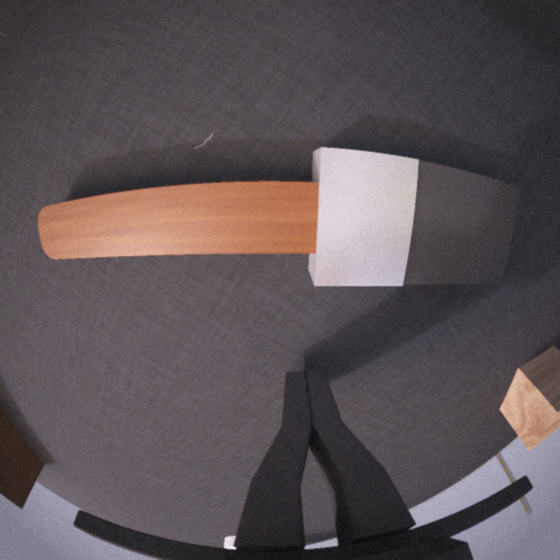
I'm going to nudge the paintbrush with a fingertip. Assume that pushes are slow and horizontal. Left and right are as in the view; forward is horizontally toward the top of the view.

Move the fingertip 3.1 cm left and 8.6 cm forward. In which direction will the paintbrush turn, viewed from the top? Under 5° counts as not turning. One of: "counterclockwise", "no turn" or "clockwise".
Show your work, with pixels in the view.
The push goes from (304, 386) to (195, 133).
In the view, it goes mostly up.
The center of mass is at (318, 215).
The push's line passes left of the center of mass.
Pushing up, left of the center of mass, turns it clockwise.
Answer: clockwise
